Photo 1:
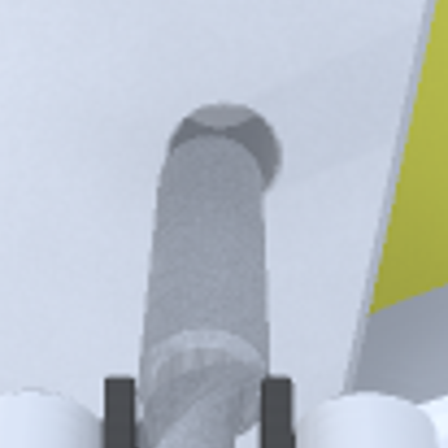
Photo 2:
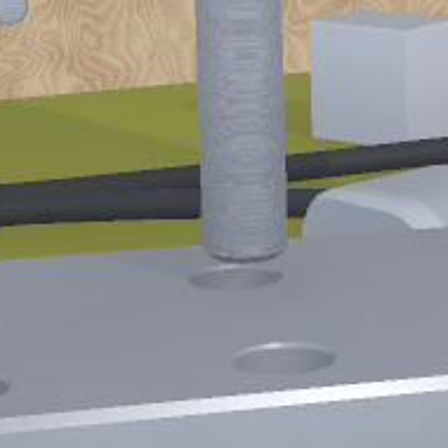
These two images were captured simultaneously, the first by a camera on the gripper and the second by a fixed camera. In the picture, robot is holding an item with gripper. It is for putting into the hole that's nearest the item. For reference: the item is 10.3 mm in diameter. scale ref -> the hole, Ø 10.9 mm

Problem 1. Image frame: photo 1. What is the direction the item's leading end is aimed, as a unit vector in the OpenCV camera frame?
[0.08, -0.50, 0.86]

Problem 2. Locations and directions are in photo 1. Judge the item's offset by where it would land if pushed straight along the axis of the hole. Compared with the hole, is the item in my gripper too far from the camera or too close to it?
It's too far from the camera.

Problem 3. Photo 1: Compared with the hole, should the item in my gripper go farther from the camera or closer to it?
It should go closer to the camera.

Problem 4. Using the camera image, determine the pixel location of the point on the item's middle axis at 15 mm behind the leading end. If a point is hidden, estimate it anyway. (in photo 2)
[242, 135]

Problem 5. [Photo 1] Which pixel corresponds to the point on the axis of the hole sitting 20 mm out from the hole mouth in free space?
[225, 241]

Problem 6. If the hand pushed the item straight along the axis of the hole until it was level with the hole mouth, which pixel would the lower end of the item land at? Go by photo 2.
[246, 278]

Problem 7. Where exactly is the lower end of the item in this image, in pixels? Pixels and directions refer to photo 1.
[210, 181]

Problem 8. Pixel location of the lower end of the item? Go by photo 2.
[245, 254]

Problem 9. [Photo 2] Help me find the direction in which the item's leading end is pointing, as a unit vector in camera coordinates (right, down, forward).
[-0.02, 0.97, 0.25]

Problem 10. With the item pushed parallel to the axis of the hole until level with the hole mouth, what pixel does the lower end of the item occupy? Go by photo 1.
[210, 169]

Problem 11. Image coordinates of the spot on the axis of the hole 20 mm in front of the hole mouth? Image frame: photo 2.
[229, 118]

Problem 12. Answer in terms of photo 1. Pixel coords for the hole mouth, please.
[223, 159]

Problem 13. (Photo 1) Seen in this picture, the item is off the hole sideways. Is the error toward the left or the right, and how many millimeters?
Toward the left, 1.3 mm

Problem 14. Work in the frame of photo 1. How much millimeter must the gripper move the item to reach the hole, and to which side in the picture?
1.3 mm to the right

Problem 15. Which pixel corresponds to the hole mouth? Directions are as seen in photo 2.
[234, 276]

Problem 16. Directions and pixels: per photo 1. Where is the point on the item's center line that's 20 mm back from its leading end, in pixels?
[207, 267]

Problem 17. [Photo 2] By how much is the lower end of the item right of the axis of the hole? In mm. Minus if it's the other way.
1.4
